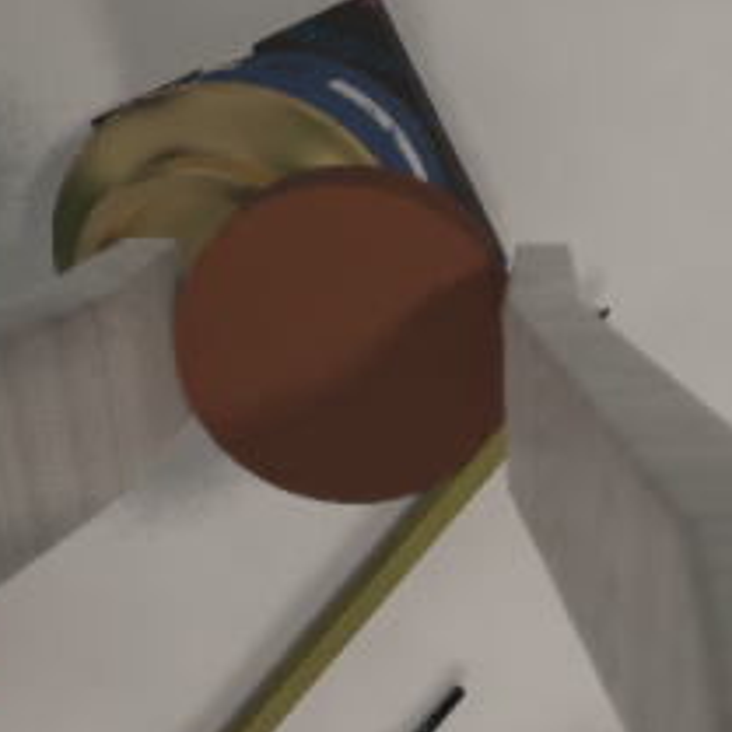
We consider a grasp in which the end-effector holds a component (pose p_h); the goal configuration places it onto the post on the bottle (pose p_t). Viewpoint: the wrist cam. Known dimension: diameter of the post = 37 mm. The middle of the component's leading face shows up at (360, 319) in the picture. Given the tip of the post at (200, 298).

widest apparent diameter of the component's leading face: 320 px
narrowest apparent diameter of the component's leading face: 294 px
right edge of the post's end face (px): (326, 296)
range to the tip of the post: 18.7 cm
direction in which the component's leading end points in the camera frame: [-0.11, -0.37, 0.92]
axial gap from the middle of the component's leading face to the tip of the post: 10.4 mm
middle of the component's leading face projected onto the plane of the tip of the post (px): (373, 297)
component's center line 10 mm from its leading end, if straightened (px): (346, 343)
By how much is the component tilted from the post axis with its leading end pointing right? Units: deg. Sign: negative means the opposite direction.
-4
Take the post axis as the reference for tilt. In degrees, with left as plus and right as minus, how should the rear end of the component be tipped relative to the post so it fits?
+4°
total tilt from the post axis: 4°
